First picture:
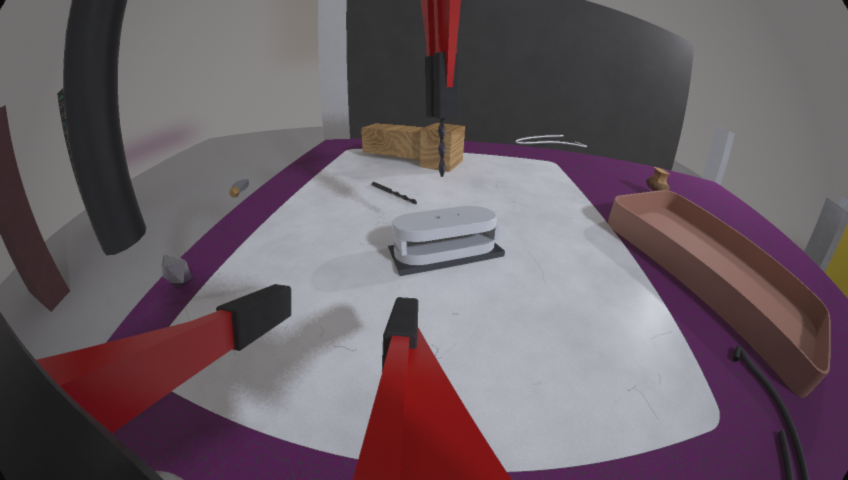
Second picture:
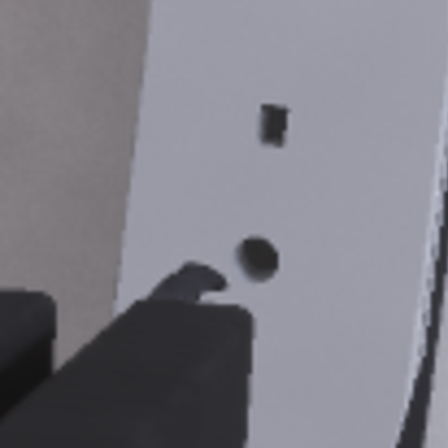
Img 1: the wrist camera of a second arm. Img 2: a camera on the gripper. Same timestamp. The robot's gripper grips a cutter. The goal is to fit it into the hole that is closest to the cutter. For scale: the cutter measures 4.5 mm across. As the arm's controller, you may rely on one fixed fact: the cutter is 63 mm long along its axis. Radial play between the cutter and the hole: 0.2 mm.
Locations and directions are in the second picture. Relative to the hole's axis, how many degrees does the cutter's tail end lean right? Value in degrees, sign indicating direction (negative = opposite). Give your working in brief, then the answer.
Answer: Leading end at (204, 276)
10 mm back along its center line: (178, 302)
If it were straight, that would be at (178, 302)
The difference has a component of 0.0 px right
At about 12.26 px/mm, that's 0.0 / 12.26 = 0.0 mm
Its tail end leans asin(0.0 / 10) = 0° that way
Answer: 0

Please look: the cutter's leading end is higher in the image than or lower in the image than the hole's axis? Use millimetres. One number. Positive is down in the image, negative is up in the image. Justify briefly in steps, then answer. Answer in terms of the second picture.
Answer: Leading end at (204, 276), hole at (255, 260)
Gap along the axis ≈ 26.8 mm
Pushed straight in, it lands at (257, 224)
Its miss has a component of 36.3 px up in the image
Scale that way ≈ 9.53 px/mm
Offset = 36.3 / 9.53 = 3.8 mm
Answer: -3.8

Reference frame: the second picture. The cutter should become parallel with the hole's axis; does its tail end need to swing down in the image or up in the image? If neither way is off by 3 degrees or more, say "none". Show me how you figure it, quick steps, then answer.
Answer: Leading end at (204, 276)
10 mm back along its center line: (178, 302)
If it were straight, that would be at (178, 302)
The difference has a component of 0.0 px up in the image
At about 12.14 px/mm, that's 0.0 / 12.14 = 0.0 mm
Its tail end leans asin(0.0 / 10) = 0° that way
Answer: none
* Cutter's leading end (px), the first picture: (441, 176)
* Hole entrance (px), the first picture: (436, 217)
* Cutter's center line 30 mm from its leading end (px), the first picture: (441, 127)
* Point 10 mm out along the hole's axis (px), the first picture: (436, 202)
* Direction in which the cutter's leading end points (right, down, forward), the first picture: [0.02, 0.90, 0.43]
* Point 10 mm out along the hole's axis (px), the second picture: (237, 280)
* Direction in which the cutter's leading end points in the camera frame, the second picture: [-0.01, -0.04, 1.00]
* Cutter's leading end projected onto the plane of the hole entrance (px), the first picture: (441, 216)
